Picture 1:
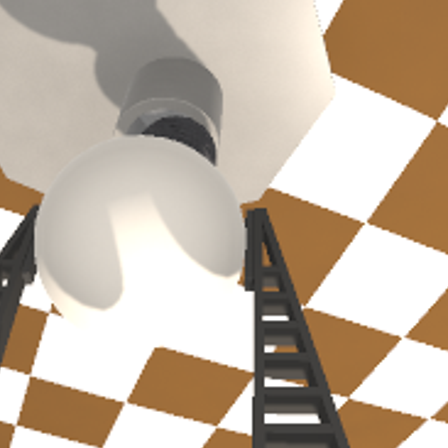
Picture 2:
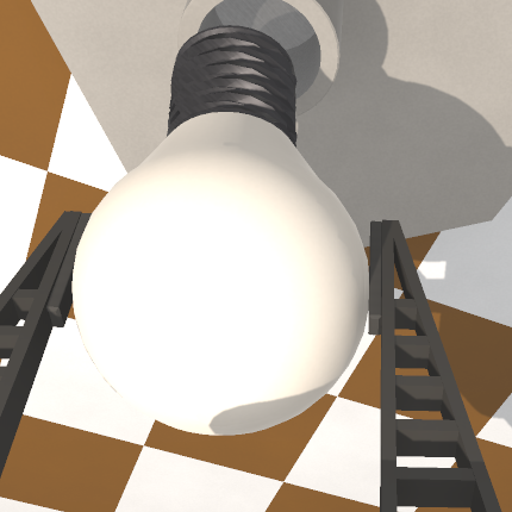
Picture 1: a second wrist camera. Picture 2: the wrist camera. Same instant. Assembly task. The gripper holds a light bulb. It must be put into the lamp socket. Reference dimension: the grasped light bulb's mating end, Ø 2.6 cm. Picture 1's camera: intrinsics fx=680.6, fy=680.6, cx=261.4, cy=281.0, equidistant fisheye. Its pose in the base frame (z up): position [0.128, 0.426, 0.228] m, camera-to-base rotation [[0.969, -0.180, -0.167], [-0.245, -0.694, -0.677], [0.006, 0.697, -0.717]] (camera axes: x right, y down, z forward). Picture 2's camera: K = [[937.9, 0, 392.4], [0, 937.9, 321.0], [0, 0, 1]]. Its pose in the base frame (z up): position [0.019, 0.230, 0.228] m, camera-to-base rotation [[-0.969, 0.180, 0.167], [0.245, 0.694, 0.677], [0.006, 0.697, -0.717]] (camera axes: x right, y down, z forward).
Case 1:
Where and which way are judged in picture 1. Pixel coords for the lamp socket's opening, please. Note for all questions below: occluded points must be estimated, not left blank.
[165, 144]

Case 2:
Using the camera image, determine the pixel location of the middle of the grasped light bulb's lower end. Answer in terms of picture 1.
[177, 152]

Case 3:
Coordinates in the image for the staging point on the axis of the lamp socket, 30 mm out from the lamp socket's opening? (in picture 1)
[155, 201]

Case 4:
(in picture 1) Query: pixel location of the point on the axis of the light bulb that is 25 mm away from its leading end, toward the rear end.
[163, 186]

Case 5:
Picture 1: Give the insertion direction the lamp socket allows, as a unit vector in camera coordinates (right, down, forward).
[-0.01, -0.70, 0.72]

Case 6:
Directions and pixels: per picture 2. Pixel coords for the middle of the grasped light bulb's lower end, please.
[235, 71]

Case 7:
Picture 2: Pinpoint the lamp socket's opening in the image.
[258, 53]

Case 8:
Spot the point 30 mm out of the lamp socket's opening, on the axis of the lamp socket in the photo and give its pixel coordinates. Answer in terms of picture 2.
[243, 130]

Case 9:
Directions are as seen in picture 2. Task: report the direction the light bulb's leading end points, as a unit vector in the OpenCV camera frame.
[-0.06, -0.82, 0.56]

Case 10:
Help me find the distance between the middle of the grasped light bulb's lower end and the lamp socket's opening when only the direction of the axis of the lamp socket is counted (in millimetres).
6.2

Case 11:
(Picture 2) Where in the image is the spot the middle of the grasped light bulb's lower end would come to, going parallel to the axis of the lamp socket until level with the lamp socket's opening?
[238, 57]

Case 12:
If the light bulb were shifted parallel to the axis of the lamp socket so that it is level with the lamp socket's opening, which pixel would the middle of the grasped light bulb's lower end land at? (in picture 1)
[179, 142]

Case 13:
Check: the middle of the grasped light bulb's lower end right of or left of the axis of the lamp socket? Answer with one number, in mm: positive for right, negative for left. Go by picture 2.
-4.0

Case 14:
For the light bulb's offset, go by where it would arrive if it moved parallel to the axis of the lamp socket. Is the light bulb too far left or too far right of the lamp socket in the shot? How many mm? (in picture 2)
Left, 4.0 mm

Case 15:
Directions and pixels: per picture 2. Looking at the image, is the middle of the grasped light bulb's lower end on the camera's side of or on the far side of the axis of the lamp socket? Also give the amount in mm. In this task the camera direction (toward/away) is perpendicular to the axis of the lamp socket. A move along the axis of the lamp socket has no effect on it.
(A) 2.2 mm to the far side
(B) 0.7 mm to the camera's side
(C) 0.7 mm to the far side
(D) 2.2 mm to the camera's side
A

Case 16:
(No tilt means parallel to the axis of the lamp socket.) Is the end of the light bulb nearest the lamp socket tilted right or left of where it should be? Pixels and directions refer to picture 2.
left

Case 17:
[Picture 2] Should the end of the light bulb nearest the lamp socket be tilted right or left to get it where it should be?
right

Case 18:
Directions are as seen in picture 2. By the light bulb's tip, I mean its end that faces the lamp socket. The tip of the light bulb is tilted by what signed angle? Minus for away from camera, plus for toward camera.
+10.0°

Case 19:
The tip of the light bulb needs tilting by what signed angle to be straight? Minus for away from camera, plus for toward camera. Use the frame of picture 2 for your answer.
-10.0°

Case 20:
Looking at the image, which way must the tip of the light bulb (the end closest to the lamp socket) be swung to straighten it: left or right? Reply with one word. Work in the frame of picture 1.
left

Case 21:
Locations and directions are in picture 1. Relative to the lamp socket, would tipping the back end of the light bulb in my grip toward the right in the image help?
Yes

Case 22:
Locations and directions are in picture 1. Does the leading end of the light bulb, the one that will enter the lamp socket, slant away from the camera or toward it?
away

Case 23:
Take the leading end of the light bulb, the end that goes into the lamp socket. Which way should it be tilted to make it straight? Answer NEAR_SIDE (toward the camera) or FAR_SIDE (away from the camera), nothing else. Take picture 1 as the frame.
NEAR_SIDE
